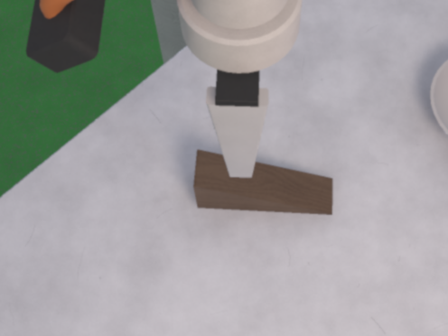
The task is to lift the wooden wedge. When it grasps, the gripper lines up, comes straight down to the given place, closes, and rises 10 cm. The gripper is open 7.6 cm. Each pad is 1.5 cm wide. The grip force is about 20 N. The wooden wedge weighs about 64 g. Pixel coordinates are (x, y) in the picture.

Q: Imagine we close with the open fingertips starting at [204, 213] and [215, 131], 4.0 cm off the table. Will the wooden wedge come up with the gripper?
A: Yes.
